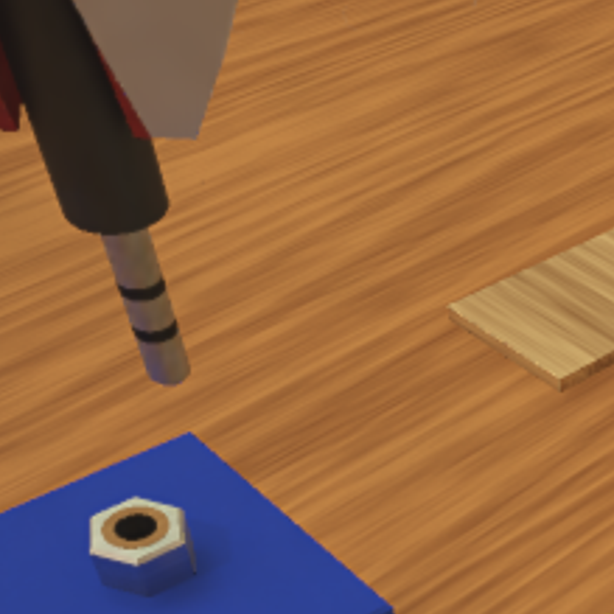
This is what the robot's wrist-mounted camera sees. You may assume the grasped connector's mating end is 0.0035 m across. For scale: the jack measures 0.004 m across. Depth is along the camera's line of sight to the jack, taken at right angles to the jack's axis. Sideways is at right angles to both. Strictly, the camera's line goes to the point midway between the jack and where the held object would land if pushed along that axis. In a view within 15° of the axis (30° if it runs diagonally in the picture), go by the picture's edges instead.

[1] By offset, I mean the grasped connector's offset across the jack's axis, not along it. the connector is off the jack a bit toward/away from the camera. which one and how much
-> toward, 4.9 mm

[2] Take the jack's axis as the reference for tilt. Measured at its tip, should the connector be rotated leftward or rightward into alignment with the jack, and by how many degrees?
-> Leftward, 2°

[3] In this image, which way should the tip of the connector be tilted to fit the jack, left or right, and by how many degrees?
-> Left, 2 degrees

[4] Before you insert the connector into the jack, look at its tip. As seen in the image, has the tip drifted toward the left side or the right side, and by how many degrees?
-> The right side, 2 degrees

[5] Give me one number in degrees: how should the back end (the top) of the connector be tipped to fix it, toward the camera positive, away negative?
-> -3°

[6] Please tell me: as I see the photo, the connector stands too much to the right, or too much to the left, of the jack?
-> Too much to the right

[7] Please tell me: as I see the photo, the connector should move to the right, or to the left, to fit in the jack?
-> To the left

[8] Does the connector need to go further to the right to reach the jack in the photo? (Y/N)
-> N
